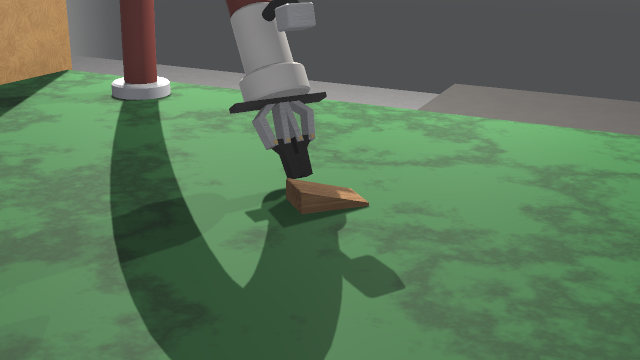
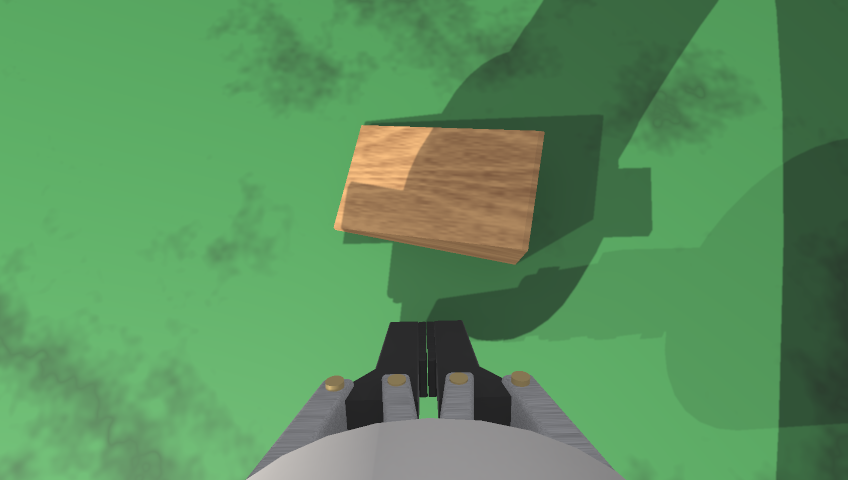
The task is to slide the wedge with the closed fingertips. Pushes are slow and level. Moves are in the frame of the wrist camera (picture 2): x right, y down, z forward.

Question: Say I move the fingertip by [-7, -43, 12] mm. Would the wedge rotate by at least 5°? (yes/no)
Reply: yes

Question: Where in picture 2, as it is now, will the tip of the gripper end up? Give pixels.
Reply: [407, 212]

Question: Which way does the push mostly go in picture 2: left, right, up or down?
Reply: up

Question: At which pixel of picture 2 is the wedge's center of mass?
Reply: [458, 190]

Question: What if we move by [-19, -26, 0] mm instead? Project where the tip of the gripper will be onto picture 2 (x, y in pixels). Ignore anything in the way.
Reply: [370, 260]
